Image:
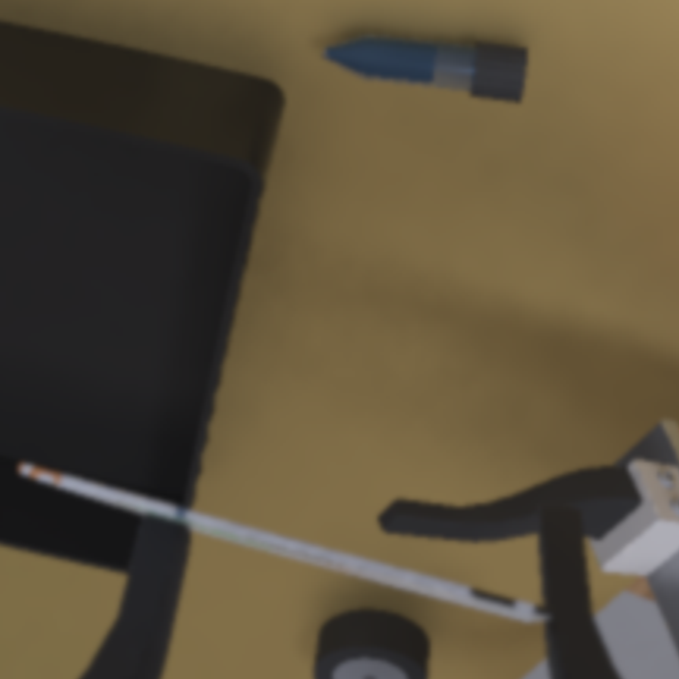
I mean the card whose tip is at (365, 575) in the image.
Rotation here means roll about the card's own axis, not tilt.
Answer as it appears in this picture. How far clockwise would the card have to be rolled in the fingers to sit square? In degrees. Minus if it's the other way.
-16

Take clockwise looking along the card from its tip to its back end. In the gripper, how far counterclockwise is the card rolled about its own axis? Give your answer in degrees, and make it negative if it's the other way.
+16
